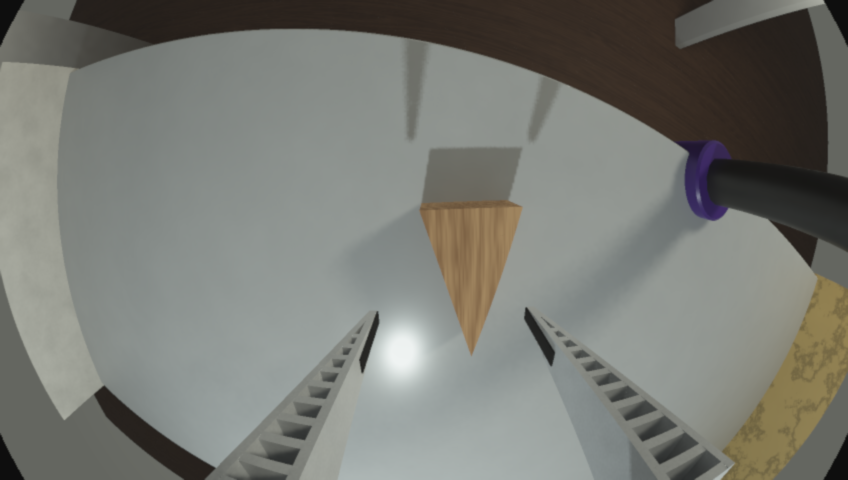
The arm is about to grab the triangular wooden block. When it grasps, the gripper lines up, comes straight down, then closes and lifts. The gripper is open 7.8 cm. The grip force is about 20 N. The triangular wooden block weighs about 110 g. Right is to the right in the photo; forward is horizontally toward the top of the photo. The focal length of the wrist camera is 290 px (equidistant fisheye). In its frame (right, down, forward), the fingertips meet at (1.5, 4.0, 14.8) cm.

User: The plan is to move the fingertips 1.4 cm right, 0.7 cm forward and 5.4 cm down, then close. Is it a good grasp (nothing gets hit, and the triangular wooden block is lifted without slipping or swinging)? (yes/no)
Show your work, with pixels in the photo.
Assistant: Open fingertips: (412, 271) and (522, 268)
Their height above the table: 4.5 cm
Way in: clear.
Between the pads: nothing. They close 0.2 cm short of it.
Answer: no

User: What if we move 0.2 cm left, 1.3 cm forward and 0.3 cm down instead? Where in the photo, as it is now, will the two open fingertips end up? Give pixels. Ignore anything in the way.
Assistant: (374, 292) and (522, 289)

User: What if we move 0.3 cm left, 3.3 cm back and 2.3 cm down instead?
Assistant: (383, 343) and (503, 341)
